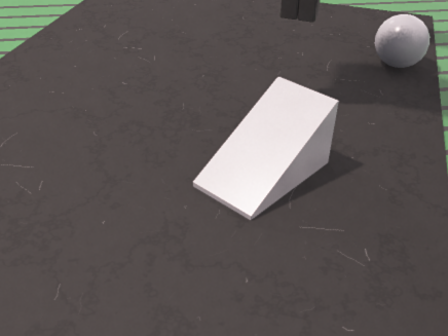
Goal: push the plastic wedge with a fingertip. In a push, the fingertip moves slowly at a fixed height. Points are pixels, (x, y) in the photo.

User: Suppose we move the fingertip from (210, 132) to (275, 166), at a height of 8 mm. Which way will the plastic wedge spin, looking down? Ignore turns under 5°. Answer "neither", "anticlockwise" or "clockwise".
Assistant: anticlockwise
